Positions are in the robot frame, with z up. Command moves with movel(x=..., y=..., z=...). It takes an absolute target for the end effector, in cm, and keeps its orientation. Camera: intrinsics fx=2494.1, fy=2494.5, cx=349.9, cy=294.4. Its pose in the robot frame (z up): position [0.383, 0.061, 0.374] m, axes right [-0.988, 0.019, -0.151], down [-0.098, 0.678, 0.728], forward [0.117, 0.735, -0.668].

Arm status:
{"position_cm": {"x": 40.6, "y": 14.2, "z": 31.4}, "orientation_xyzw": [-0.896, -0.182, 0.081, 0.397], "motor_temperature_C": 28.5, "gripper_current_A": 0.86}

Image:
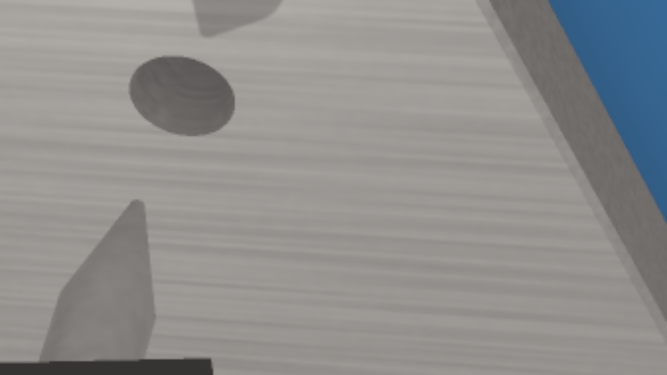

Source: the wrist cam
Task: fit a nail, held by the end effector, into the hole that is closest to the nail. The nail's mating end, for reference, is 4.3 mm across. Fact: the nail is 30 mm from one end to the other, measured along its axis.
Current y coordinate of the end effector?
14.2
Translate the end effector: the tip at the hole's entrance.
movel(x=40.6, y=14.3, z=30.6)
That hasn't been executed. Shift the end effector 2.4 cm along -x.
movel(x=38.2, y=14.2, z=31.4)
